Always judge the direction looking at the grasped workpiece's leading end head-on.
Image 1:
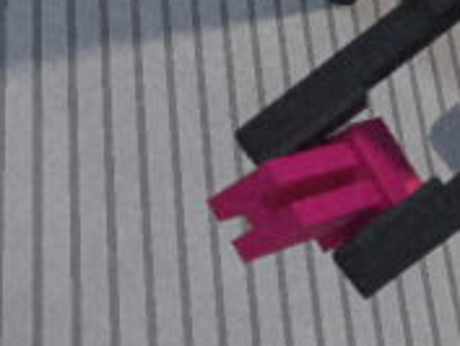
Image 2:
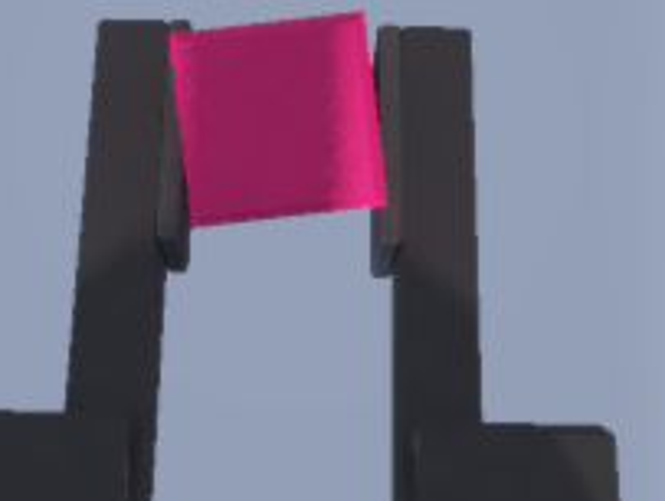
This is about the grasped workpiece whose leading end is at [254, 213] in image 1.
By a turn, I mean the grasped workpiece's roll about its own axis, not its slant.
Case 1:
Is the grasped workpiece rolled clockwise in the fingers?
yes
